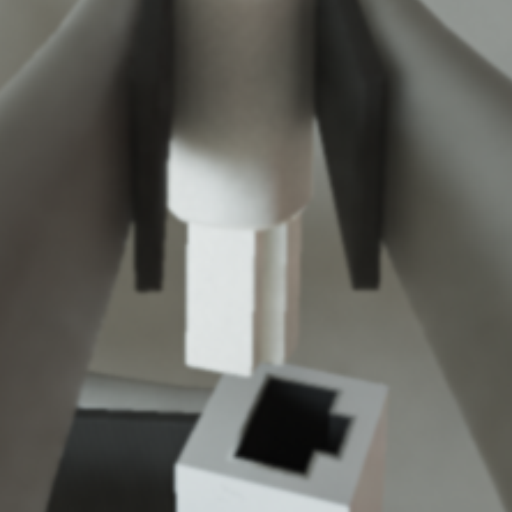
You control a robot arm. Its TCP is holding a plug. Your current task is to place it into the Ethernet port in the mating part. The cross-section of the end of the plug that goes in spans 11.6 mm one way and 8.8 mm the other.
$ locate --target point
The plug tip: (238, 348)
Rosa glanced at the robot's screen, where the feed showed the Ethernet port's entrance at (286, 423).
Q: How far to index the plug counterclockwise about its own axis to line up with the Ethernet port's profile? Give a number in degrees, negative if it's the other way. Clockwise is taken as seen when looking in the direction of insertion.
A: +1.6

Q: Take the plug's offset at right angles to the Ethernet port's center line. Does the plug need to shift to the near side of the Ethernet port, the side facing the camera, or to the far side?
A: near

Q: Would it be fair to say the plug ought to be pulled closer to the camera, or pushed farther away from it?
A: pulled

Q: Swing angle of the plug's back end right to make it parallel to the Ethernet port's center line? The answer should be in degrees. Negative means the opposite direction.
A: -0.9

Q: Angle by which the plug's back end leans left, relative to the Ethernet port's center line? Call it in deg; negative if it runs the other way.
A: -0.9

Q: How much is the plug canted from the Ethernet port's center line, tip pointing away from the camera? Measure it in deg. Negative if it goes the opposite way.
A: -14.0

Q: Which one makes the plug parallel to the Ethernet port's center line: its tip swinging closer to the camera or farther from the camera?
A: Farther
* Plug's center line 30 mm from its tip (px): (244, 57)
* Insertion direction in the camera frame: [0.01, 0.92, 0.38]
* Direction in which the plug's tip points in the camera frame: [-0.01, 0.99, 0.15]
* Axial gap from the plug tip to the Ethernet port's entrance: 2.8 mm
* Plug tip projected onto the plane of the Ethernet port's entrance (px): (238, 370)
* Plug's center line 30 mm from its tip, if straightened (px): (237, 83)
